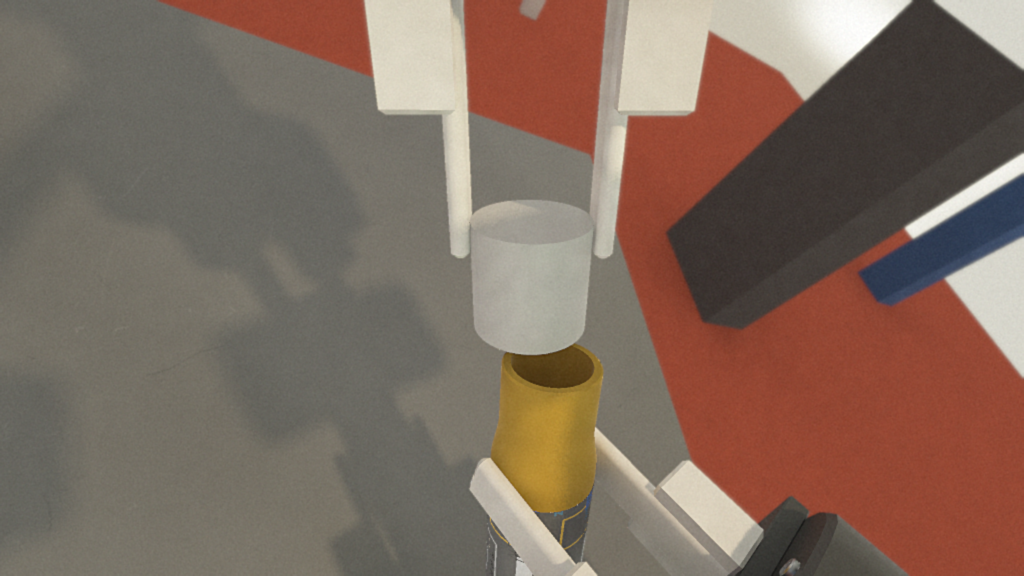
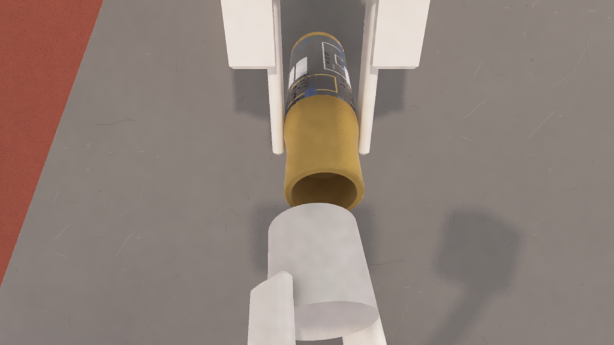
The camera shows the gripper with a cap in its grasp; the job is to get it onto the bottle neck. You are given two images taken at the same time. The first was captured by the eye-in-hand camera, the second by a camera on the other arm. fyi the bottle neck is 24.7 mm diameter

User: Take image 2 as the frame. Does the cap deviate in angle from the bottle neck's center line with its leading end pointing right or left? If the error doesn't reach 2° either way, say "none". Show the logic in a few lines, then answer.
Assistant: Leading end at (312, 230)
20 mm back along its center line: (319, 291)
If it were straight, that would be at (313, 292)
The difference has a component of 6.3 px right
At about 3.63 px/mm, that's 6.3 / 3.63 = 1.7 mm
Its tail end leans asin(1.7 / 20) = 5° that way, so its leading end points left
Answer: Left
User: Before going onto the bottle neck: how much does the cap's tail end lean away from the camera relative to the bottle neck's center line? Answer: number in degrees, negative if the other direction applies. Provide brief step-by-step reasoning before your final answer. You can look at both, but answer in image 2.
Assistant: If it were straight, the cap would be seen about 58° from end-on
It's seen about 57° from end-on
Its tail end leans 58 - 57 = 1° toward the camera, so its leading end points away from the camera
Answer: -1
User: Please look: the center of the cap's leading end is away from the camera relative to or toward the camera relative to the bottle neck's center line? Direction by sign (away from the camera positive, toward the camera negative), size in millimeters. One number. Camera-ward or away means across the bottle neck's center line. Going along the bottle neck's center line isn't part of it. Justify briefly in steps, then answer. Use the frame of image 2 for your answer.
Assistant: Image 2: leading end at (312, 230), bottle neck at (324, 195)
Image 1: leading end at (529, 322), bottle neck at (552, 363)
Let g be the gap along the axis, d the offset away from image 2's camera, and s the offset to the right in image 2
s ≈ -3.9 mm
In image 2 it looks 11.1 mm out along the axis: 0.78 g + 0.63 d + 0.02 s = 11.1
In image 1 it looks -7.0 mm across the axis (right is positive): -0.8 d - 0.6 s = -7.0
Solving: g = 4.9 mm, d = 11.7 mm
Answer: 11.7
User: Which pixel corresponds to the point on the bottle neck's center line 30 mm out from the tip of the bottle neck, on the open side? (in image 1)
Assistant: (563, 246)
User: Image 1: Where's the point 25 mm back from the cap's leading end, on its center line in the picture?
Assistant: (531, 232)
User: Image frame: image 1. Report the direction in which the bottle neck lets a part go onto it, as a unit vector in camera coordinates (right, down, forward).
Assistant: [-0.05, 0.91, 0.41]
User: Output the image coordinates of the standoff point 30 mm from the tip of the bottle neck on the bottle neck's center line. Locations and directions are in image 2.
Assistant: (328, 294)
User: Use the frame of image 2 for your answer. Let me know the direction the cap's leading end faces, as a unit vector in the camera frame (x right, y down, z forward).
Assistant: [-0.09, -0.70, 0.71]
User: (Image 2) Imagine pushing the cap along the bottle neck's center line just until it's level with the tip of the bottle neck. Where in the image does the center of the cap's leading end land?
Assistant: (312, 217)
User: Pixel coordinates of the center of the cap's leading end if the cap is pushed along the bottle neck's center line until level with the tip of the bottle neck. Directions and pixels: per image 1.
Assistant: (528, 339)
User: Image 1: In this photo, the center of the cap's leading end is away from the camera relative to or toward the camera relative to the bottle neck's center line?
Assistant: Away
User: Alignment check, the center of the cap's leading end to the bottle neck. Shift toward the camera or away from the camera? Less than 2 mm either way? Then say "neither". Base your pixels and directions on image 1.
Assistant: Toward
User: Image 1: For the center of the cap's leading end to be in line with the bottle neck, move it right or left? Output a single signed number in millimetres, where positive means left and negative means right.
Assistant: -6.6
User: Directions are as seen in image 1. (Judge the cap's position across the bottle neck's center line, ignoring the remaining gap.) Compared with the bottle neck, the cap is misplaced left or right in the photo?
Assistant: Left
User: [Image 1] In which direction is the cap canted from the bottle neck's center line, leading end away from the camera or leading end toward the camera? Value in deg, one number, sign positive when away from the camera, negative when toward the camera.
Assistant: 5
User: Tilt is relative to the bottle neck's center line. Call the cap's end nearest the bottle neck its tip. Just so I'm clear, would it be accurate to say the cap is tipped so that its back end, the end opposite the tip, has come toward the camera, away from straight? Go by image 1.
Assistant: Yes
